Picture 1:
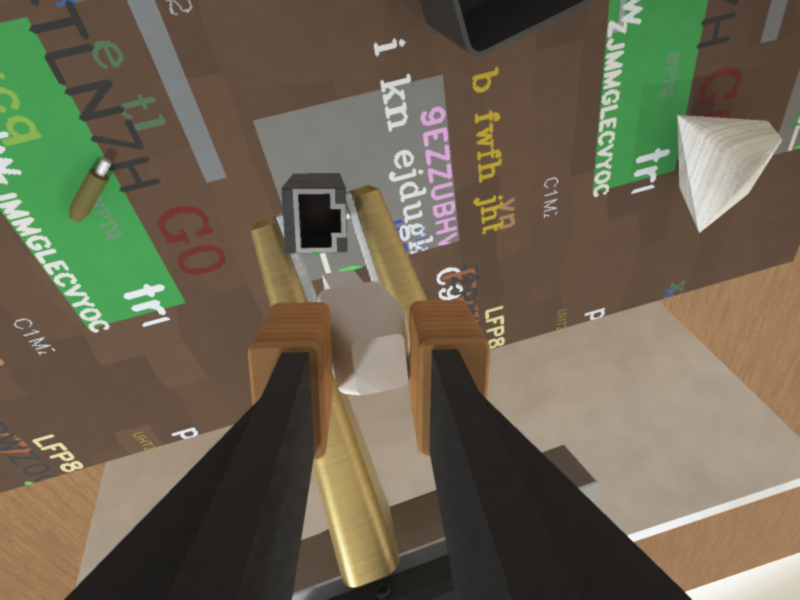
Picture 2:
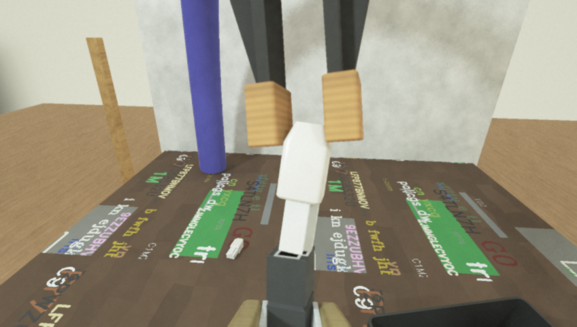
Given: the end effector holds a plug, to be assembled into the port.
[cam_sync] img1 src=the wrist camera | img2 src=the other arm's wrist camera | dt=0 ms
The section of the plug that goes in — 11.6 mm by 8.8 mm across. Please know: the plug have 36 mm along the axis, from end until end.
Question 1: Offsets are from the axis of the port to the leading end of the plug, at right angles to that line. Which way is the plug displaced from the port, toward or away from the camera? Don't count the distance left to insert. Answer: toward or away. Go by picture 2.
toward
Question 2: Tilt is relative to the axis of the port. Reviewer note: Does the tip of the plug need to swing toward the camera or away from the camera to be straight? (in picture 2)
The tip needs to swing 2° toward the camera.
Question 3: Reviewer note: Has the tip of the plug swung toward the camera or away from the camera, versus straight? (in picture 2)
The tip has swung 2° away from the camera.
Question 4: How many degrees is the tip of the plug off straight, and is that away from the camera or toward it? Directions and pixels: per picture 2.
2°, away from the camera
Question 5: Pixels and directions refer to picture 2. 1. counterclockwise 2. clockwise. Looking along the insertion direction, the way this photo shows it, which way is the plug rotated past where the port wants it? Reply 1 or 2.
1
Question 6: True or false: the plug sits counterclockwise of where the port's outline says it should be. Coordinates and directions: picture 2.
True.
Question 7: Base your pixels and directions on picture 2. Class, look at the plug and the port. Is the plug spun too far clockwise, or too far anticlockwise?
anticlockwise
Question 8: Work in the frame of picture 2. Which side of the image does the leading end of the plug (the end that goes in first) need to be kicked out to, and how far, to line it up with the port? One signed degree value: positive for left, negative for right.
-8°
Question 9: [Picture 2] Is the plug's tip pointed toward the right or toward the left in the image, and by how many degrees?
Toward the left, 8°
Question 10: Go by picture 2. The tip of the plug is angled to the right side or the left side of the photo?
It is angled to the left side.
